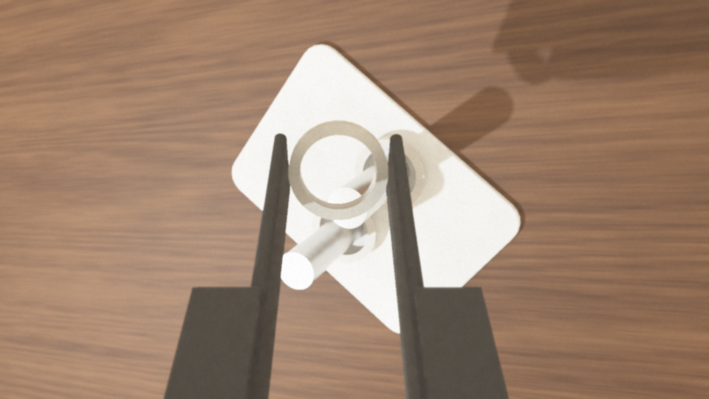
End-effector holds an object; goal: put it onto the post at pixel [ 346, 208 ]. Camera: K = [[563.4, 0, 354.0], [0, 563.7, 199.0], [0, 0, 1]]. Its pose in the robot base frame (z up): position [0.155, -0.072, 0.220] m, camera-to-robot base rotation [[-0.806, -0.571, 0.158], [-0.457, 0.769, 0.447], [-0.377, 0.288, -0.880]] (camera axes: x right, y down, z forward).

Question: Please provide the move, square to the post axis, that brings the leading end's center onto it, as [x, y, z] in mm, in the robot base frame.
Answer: [-6.7, 16.0, 0.0]
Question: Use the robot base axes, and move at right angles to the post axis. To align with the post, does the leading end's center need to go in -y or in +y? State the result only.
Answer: +y
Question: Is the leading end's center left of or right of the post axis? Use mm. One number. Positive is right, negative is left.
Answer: 2.1
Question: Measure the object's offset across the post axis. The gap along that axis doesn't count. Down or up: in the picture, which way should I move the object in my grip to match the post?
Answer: down
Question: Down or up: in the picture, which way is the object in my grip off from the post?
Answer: up
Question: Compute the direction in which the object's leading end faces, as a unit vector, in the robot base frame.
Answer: [0.37, 0.21, -0.91]
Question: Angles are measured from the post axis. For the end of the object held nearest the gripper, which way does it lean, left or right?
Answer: right
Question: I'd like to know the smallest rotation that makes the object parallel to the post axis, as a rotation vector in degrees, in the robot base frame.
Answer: [-13, 22, 0]
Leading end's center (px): (338, 168)
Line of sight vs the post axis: 29°
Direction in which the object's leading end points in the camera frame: [-0.05, -0.31, 0.95]
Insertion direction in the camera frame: [0.38, -0.29, 0.88]
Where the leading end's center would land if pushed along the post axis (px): (352, 159)
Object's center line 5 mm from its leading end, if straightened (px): (331, 172)
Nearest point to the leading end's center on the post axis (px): (332, 219)
